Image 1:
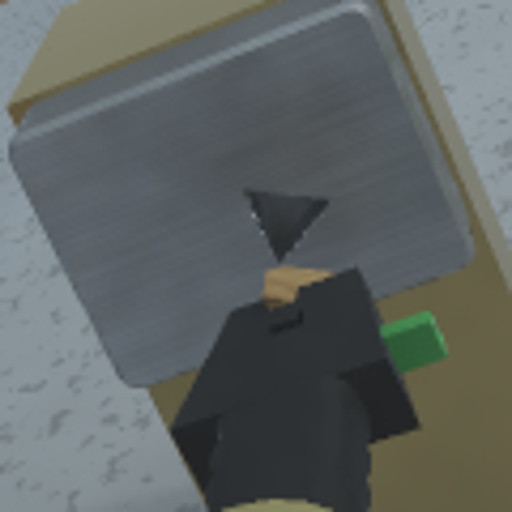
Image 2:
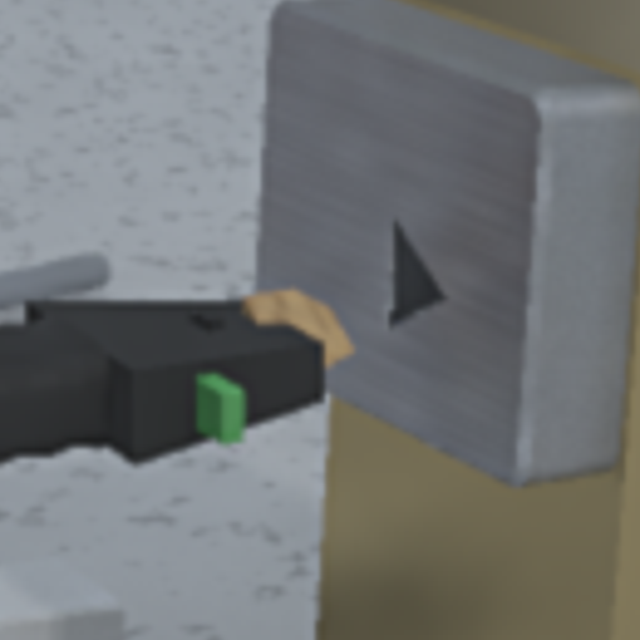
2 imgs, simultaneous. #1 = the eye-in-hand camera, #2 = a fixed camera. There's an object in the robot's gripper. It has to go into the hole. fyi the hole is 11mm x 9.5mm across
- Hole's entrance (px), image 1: [284, 219]
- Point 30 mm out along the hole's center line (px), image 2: [135, 313]
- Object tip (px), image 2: [338, 341]
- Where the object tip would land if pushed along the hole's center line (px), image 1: [306, 248]
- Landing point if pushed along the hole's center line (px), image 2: [411, 332]
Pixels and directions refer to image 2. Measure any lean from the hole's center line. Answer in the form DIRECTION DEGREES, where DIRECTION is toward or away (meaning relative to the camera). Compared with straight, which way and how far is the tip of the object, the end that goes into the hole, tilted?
toward 5
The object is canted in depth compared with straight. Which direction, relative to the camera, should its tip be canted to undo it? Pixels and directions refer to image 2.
Away from the camera
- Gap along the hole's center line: 8.3 mm
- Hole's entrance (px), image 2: [408, 282]
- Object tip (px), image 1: [306, 281]
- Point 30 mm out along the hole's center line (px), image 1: [280, 347]
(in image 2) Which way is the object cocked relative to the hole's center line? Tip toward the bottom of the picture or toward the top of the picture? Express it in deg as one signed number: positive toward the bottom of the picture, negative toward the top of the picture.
-1
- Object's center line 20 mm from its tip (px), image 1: [297, 386]
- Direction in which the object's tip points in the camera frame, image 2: [0.84, -0.11, 0.53]
